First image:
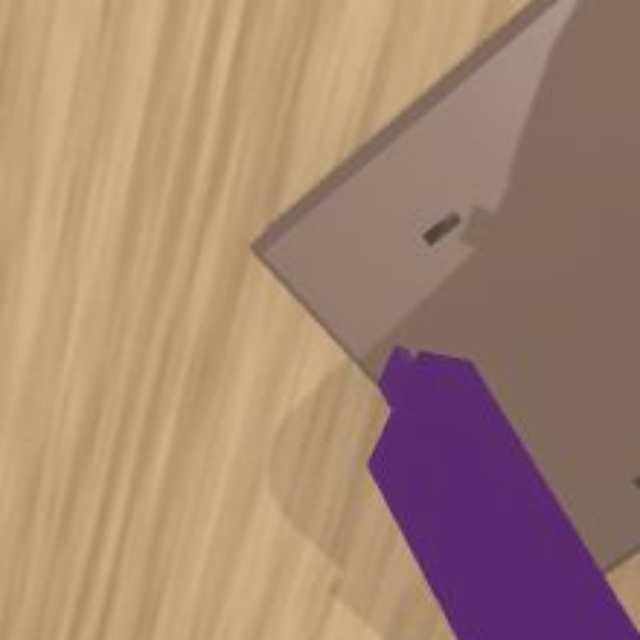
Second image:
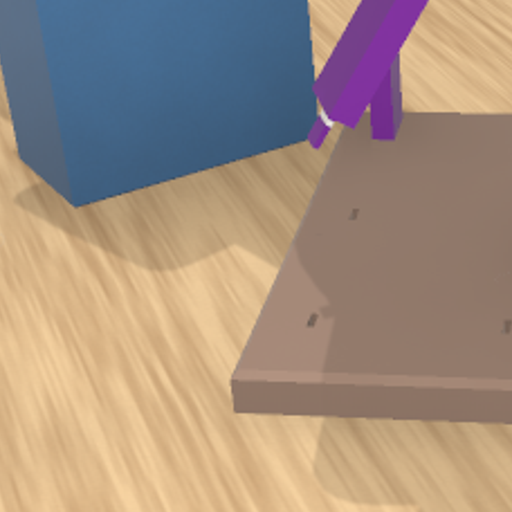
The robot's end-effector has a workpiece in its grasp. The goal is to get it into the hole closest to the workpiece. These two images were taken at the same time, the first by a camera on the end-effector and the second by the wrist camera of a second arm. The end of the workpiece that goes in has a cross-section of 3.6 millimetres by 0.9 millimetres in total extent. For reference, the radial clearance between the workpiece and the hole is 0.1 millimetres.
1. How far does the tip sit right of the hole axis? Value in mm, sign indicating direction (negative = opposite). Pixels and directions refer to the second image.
2.4
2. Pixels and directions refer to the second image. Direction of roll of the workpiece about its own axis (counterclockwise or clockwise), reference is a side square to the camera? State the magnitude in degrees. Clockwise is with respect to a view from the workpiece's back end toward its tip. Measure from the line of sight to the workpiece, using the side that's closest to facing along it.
Unclear from this view: probably between 7° counterclockwise and 48° counterclockwise. I'd look again from closer, or from another side.
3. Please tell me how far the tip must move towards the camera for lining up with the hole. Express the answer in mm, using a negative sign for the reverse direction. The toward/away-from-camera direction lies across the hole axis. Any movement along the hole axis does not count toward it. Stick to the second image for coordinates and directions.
-0.5
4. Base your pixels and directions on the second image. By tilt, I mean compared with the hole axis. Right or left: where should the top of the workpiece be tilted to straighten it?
left
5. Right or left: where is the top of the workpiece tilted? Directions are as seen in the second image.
right
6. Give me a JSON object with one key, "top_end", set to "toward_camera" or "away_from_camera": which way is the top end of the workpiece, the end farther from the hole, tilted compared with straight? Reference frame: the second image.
{"top_end": "away_from_camera"}
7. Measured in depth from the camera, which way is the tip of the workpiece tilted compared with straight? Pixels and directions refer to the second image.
Toward the camera
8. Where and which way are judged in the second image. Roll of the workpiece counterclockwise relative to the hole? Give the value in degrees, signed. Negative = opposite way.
25
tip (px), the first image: (391, 365)
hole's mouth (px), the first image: (442, 228)
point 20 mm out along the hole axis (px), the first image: (392, 302)
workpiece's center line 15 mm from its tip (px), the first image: (465, 496)
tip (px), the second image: (312, 143)
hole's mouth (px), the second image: (312, 320)
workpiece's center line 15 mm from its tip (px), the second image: (365, 50)
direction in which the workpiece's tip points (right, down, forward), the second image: [-0.52, 0.78, 0.35]
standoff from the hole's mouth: 28.3 mm
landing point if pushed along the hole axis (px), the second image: (328, 320)
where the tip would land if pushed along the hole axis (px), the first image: (461, 250)
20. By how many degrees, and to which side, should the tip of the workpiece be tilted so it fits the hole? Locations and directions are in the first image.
28° to the right
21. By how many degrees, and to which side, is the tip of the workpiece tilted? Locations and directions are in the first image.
28° to the left
